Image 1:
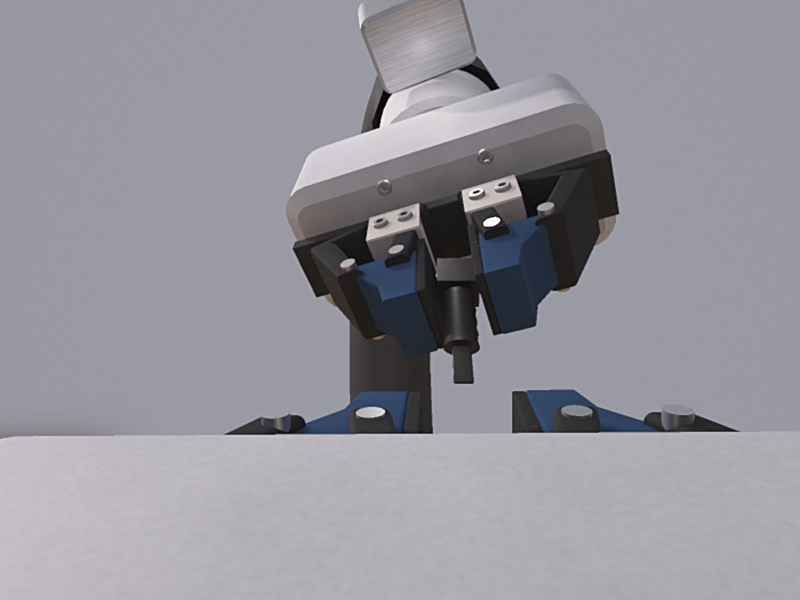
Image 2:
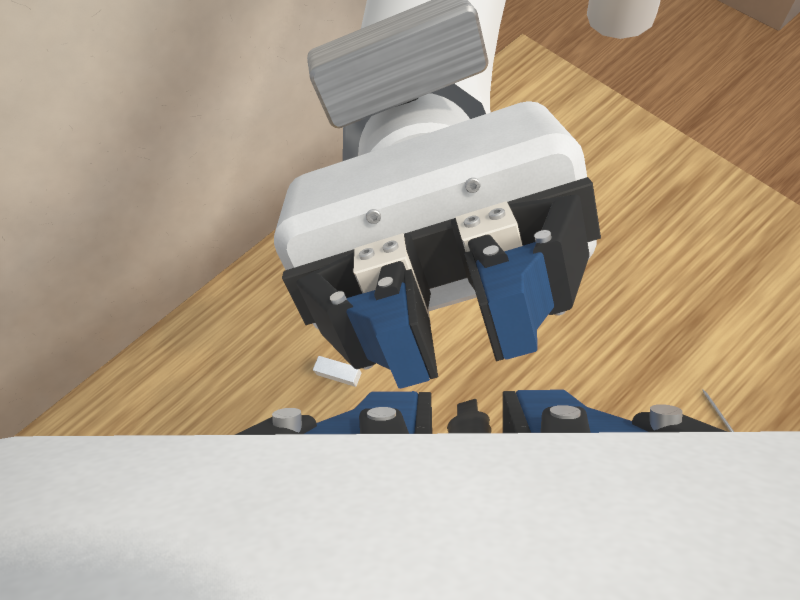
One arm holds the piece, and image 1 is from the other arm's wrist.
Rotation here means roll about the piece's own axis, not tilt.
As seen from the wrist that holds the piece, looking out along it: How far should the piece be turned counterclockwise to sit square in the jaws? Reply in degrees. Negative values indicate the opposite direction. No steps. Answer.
-17
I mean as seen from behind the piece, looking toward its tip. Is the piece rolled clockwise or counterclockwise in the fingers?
counterclockwise
